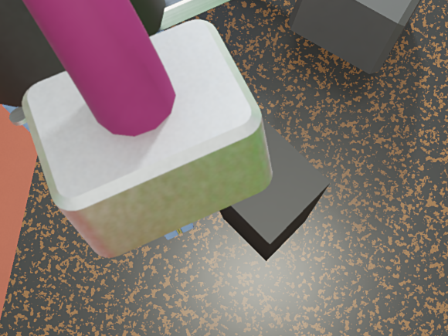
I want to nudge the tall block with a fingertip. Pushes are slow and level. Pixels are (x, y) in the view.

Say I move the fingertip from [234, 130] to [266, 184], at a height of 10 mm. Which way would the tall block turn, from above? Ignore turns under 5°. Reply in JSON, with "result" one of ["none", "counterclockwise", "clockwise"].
{"result": "clockwise"}
